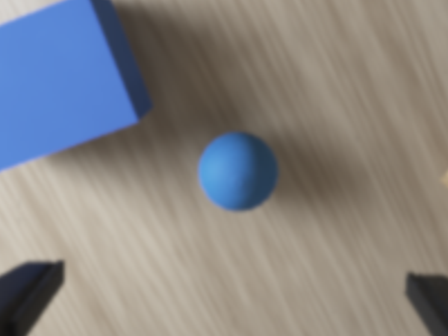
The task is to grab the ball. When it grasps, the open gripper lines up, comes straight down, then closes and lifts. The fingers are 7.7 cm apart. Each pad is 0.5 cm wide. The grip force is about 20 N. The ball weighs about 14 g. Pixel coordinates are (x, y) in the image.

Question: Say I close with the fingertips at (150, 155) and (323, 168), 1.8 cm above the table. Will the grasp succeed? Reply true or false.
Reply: true
